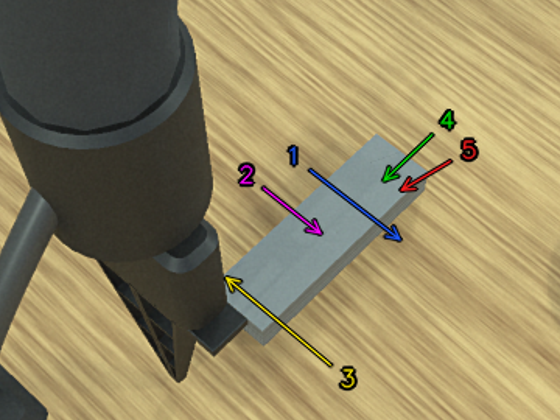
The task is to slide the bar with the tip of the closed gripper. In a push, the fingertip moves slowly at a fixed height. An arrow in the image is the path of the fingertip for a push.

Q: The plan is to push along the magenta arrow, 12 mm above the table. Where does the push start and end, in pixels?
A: From [263, 188] to [320, 233]

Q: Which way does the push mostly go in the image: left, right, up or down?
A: right

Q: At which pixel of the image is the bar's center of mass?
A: [321, 236]

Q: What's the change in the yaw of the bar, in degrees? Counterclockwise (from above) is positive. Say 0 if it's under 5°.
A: 0
